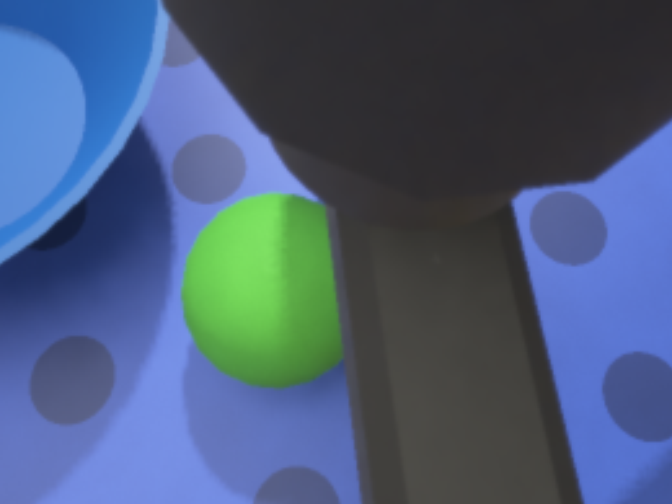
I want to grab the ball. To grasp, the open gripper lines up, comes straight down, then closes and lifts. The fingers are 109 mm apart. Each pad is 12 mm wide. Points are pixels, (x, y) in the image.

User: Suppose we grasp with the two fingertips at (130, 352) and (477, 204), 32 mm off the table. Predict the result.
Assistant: It's held firmly, and lifts cleanly.
